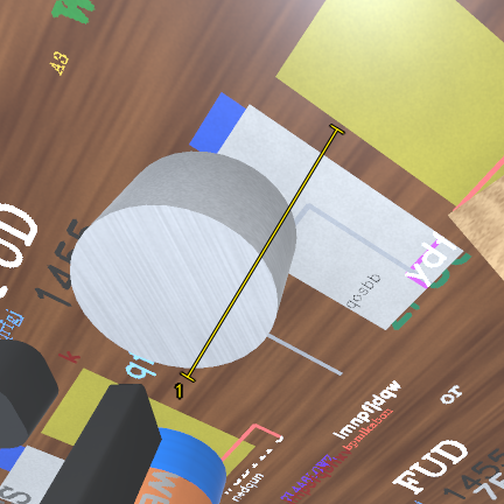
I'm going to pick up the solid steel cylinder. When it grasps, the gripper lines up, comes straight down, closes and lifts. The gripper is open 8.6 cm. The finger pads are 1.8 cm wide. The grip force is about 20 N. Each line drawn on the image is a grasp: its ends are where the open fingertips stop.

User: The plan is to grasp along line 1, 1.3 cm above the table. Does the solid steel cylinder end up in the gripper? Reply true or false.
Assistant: true
